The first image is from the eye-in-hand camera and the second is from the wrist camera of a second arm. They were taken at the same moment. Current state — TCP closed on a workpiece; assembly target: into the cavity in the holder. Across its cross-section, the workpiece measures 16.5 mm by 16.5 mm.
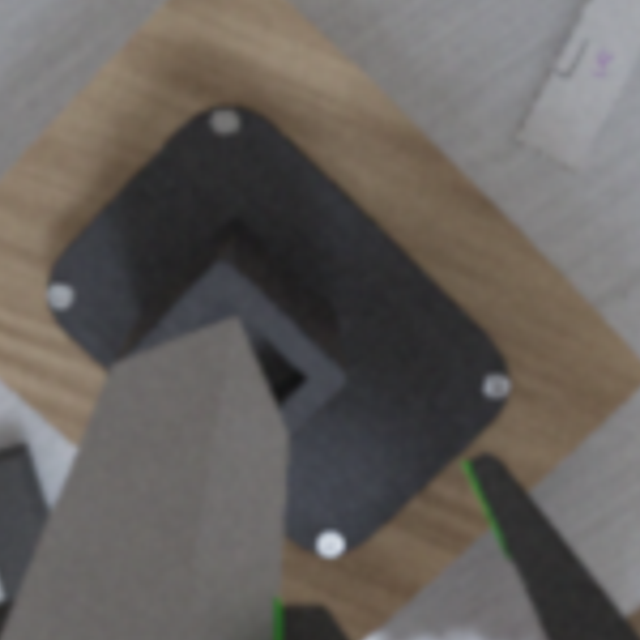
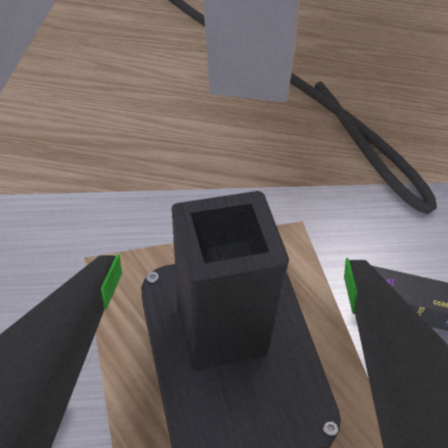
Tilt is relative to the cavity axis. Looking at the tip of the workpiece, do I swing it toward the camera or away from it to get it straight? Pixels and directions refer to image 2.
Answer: Toward
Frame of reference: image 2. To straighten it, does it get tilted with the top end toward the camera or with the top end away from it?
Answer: Top away
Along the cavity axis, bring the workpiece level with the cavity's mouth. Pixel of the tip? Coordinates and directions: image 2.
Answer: (240, 212)
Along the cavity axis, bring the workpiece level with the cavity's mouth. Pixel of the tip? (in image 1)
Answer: (218, 328)
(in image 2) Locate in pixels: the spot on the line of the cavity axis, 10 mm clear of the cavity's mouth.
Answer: (230, 208)
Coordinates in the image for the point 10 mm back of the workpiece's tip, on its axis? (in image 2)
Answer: (254, 35)
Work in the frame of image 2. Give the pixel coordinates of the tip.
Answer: (253, 75)
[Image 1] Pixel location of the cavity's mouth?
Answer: (225, 380)
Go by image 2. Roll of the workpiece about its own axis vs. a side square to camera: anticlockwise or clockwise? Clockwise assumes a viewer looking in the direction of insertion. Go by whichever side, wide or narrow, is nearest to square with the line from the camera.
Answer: clockwise
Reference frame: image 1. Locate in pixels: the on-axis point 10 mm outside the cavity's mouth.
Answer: (222, 395)
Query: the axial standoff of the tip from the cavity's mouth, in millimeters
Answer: 45.6
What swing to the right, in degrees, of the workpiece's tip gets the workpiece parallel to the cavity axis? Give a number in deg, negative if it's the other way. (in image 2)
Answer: -3
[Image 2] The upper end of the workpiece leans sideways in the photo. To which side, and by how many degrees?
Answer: Left, 3°
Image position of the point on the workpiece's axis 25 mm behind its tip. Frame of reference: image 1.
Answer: (184, 473)
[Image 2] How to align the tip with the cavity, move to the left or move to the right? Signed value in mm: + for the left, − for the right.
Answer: 2.8
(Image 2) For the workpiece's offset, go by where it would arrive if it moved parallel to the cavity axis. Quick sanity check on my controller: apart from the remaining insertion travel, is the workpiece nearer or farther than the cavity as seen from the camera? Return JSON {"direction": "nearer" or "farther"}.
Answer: {"direction": "farther"}
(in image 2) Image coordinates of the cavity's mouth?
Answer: (229, 232)
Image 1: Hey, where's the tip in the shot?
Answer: (201, 397)
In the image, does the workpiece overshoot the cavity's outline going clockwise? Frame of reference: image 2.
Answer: Yes.
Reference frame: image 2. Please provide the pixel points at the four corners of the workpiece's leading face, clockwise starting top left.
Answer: (226, 49), (290, 56), (282, 102), (214, 94)
